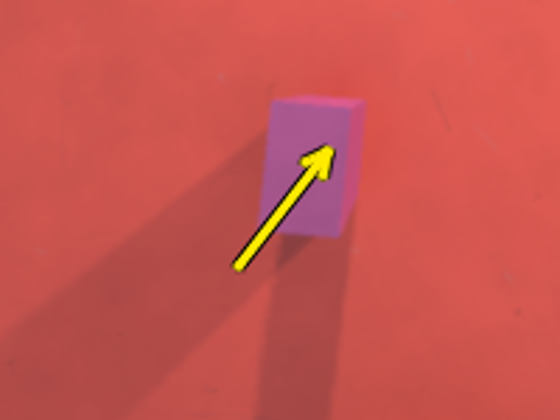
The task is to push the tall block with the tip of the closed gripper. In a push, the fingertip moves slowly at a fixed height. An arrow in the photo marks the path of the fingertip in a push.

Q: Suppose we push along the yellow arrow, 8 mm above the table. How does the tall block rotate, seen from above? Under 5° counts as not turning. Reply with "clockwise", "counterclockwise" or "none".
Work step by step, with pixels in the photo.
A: The push goes from (238, 266) to (327, 151).
In the photo, it goes mostly up.
The center of mass is at (321, 154). Projected to the push's height, it's at (331, 146).
The push's line passes through the center of mass.
Pushing up, through the center of mass, slides it with almost no turn.
Answer: none
